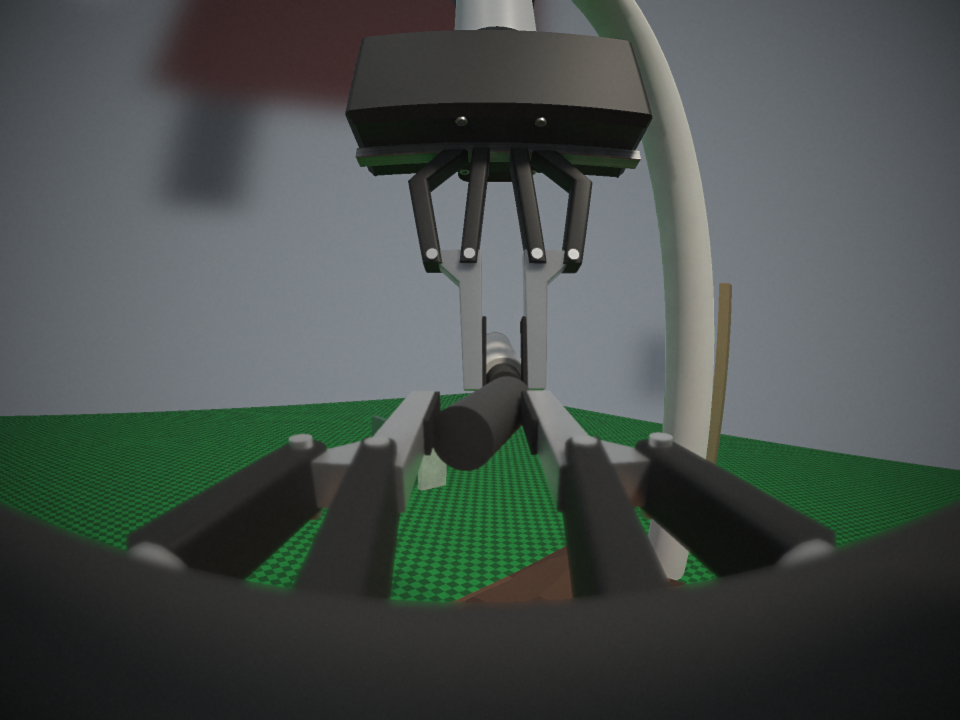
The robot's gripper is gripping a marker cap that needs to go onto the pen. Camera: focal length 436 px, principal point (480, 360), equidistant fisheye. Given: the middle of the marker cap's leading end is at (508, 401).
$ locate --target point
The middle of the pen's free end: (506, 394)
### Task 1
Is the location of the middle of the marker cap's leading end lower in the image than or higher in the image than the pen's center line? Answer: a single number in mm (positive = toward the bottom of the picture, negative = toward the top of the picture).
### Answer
-0.3
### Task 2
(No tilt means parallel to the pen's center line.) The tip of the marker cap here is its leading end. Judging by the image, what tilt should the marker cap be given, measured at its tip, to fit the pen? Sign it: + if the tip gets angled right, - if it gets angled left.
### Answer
-21°
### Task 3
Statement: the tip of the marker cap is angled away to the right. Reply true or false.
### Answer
true
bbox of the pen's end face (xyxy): [500, 388, 512, 400]
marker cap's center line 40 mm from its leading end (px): (461, 438)
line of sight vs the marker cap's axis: 22 degrees
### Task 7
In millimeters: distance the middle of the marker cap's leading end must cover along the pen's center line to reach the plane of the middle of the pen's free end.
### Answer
Hard to tell when looking along the axis: probably 2 to 19 mm. A side view would help.
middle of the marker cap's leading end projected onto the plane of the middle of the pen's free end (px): (506, 393)
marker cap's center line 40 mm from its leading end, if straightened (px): (518, 442)
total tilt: 21 degrees
